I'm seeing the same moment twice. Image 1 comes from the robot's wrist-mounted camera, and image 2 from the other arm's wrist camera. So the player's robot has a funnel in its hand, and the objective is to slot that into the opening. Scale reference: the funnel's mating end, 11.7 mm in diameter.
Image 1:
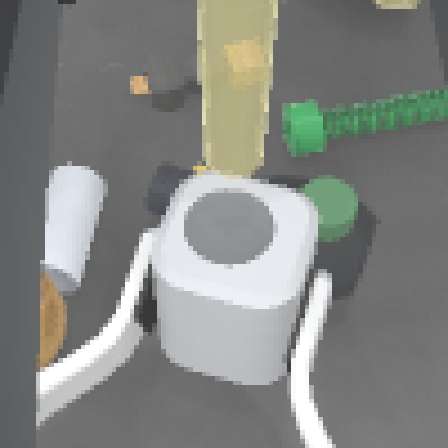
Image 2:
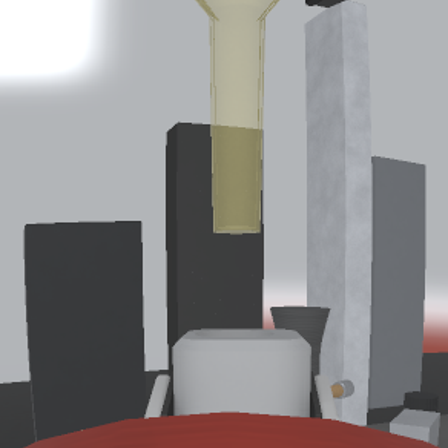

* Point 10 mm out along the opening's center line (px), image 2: [234, 284]
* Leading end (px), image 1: [233, 155]
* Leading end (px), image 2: [236, 231]
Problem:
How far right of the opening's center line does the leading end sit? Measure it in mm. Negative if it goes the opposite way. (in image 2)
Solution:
0.5
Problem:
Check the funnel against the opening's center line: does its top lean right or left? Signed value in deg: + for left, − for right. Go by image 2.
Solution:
0
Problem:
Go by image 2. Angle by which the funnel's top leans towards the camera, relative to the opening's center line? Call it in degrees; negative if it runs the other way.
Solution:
0
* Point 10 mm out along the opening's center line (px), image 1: [229, 194]
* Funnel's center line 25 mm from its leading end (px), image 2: [236, 113]
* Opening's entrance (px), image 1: [229, 226]
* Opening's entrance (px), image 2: [234, 333]
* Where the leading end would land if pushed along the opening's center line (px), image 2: [236, 333]
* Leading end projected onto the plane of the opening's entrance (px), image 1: [232, 224]
